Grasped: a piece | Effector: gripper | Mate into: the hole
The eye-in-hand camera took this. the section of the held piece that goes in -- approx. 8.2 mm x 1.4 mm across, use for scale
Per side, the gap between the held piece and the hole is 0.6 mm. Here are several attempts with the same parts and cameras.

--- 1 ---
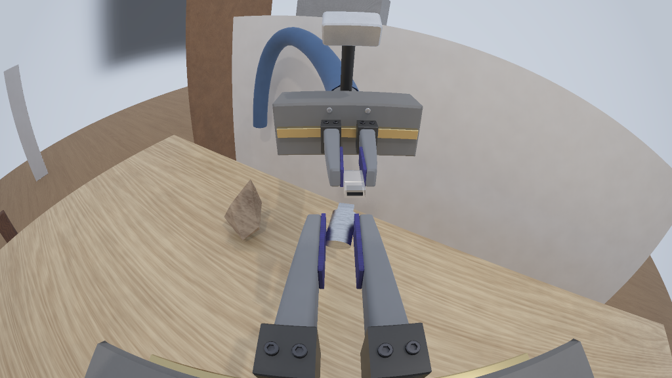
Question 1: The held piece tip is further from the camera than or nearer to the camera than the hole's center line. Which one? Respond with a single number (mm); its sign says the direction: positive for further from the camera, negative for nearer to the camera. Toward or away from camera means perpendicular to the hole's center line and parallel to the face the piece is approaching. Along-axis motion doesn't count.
-4
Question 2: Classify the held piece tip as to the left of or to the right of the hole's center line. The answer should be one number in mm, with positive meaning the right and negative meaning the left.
-5
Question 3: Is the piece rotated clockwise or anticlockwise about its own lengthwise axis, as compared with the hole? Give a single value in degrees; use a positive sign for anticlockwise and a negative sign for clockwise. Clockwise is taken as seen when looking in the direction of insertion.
0.0
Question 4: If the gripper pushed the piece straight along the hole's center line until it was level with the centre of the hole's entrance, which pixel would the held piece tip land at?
[345, 189]
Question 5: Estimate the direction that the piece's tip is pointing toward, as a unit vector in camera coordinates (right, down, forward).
[0.19, -0.60, 0.78]

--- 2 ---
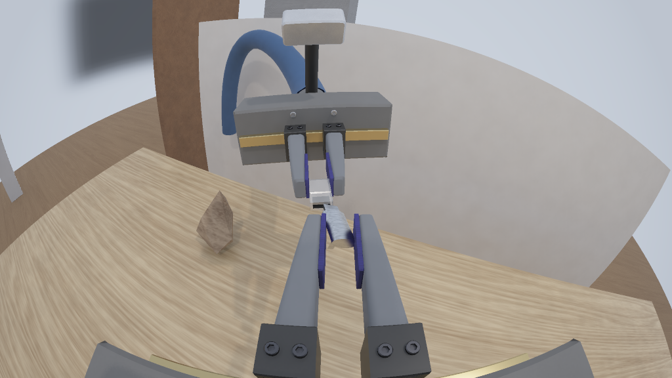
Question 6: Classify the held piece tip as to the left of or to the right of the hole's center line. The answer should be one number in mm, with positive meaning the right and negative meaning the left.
4
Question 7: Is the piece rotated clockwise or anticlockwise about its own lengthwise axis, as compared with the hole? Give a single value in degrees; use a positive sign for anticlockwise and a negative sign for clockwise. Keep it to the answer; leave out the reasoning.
-22.3
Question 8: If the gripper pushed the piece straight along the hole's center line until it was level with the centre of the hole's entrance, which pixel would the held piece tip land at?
[329, 205]
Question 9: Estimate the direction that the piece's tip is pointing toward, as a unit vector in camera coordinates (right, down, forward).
[-0.25, -0.55, 0.80]

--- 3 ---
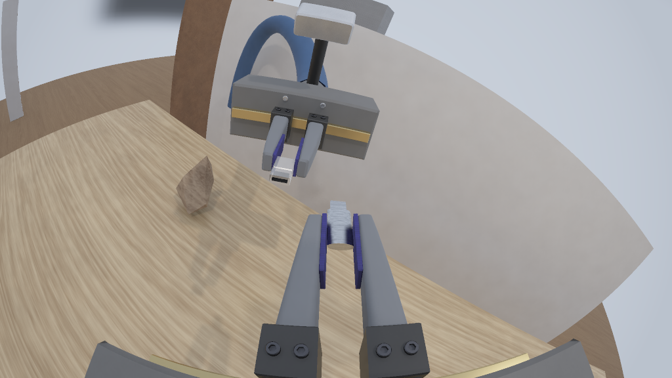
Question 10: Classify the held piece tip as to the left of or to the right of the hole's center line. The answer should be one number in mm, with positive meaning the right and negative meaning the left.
34
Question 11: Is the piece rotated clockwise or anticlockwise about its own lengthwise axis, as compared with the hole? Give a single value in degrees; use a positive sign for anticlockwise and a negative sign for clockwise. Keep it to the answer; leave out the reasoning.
2.7
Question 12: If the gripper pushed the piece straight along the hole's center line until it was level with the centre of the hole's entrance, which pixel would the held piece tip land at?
[337, 185]
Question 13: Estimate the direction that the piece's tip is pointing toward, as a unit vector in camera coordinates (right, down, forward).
[-0.04, -0.69, 0.72]

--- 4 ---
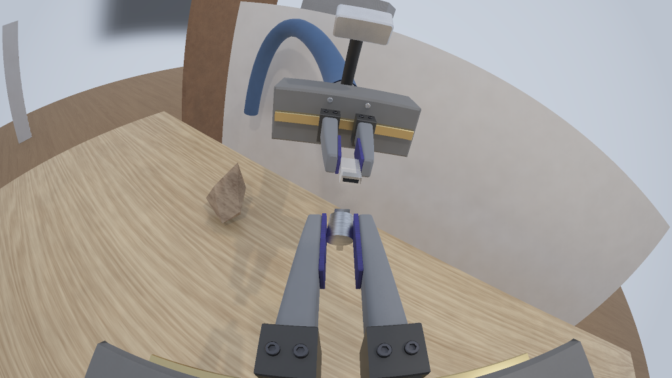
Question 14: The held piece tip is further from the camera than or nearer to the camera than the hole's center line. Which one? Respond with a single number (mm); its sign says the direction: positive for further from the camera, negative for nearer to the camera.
6
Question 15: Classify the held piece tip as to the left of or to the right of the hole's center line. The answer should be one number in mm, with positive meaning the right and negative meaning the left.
-6
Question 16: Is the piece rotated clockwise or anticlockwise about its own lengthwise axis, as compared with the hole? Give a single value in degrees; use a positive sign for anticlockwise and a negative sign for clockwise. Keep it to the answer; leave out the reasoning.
8.2
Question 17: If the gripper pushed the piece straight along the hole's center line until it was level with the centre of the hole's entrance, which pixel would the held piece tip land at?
[341, 190]
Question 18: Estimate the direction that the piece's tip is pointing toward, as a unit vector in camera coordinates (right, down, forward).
[0.08, -0.41, 0.91]

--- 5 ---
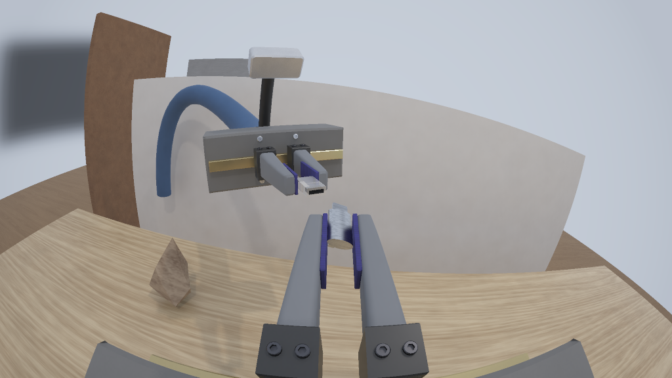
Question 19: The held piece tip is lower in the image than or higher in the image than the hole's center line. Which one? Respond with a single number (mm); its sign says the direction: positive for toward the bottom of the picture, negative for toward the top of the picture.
2
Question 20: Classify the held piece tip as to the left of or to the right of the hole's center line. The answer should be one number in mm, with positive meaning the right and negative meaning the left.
5
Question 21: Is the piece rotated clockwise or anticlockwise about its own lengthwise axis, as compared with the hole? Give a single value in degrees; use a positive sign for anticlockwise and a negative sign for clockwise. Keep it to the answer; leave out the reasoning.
-17.5
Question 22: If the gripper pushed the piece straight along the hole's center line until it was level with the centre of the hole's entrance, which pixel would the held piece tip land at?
[325, 193]
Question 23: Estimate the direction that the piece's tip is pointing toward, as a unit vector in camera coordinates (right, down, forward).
[0.00, -0.57, 0.82]

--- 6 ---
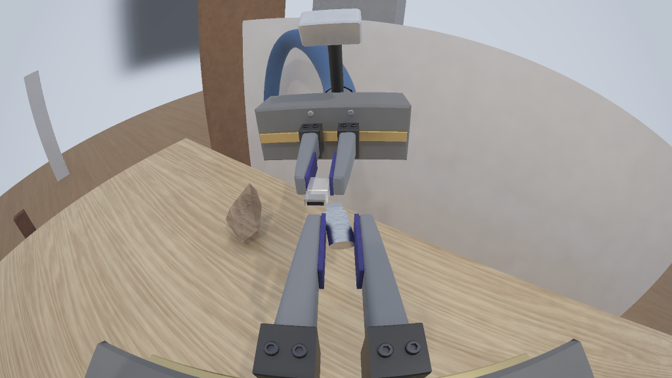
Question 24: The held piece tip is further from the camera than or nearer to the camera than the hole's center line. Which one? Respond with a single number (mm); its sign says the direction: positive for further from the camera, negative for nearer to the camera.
-4
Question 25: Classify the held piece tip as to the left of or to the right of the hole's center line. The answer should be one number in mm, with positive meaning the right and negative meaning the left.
10
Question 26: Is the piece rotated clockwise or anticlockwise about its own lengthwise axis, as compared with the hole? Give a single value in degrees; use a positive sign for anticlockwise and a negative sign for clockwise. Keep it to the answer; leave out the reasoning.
-5.9
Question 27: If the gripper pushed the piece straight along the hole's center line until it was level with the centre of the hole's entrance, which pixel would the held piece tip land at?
[333, 201]
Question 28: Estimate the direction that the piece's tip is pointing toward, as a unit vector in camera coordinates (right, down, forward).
[-0.16, -0.63, 0.76]

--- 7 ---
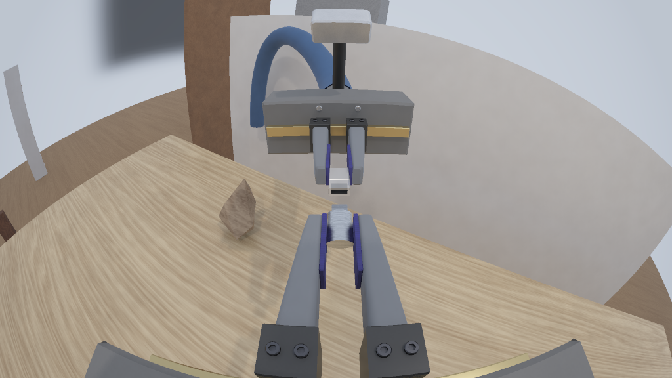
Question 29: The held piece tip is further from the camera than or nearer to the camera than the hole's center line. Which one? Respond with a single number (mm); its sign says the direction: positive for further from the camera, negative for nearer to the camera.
0
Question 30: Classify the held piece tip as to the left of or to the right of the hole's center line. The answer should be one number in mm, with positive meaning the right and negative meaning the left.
0
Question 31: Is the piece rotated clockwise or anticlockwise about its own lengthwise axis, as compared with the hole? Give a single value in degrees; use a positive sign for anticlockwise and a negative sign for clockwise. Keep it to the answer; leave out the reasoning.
0.0
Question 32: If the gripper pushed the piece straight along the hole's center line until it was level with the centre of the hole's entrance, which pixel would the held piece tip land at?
[339, 192]
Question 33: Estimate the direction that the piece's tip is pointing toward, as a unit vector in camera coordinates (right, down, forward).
[0.00, -0.57, 0.82]

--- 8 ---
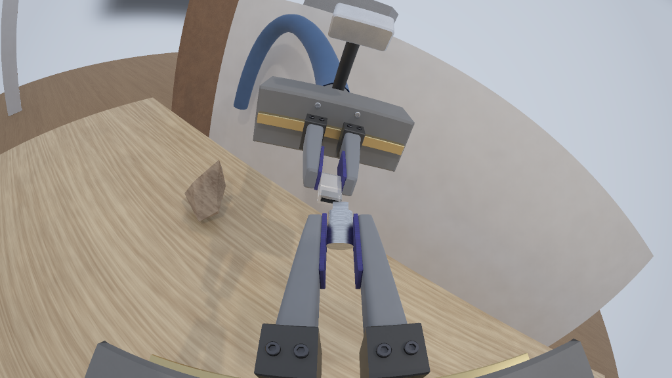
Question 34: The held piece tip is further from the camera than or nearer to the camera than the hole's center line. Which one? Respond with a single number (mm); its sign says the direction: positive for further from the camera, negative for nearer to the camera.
1
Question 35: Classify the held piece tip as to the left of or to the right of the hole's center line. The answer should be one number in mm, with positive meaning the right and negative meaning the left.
6
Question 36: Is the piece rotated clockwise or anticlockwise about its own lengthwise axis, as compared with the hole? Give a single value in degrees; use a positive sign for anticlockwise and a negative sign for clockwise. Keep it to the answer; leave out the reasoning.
13.9
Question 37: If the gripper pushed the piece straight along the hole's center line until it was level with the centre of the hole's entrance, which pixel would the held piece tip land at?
[340, 202]
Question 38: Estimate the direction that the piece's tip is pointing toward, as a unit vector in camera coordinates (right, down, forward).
[0.03, -0.67, 0.75]
